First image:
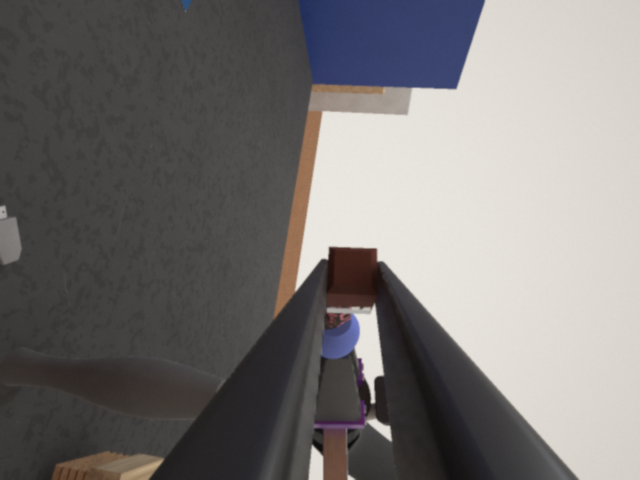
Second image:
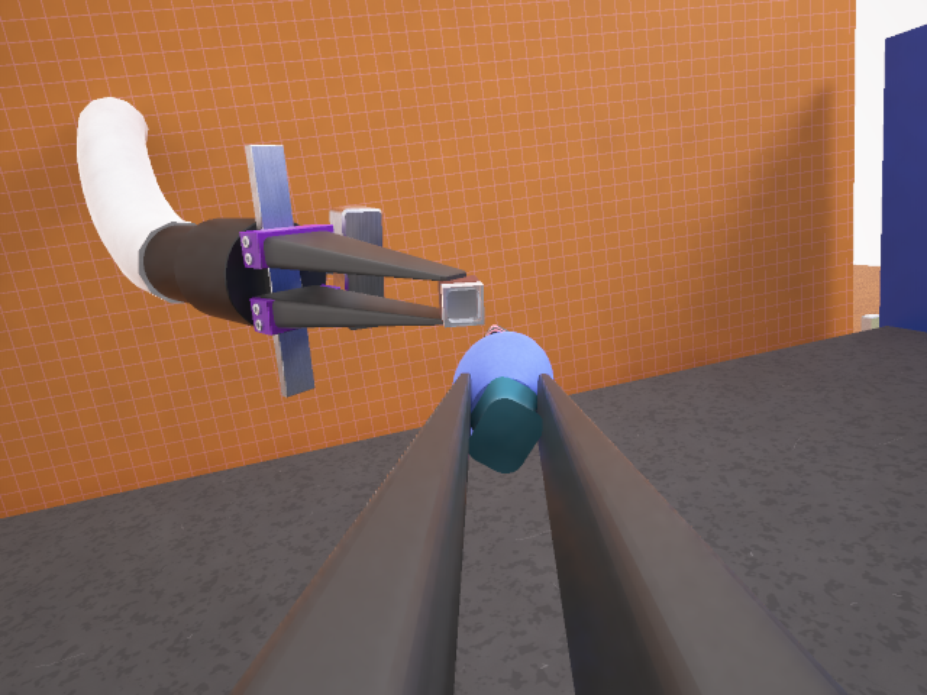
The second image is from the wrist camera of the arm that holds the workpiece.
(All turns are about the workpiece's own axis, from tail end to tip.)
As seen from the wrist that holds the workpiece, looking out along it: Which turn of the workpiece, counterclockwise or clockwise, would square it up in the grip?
counterclockwise
